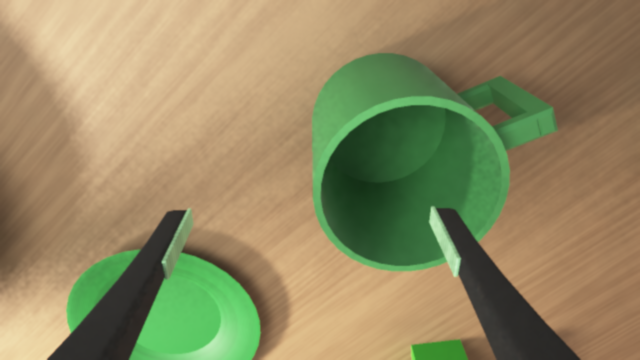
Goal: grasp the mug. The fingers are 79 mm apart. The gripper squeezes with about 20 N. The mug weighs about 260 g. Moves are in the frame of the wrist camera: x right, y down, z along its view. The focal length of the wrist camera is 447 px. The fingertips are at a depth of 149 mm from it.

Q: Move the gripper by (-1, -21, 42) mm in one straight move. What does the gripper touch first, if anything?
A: Nothing
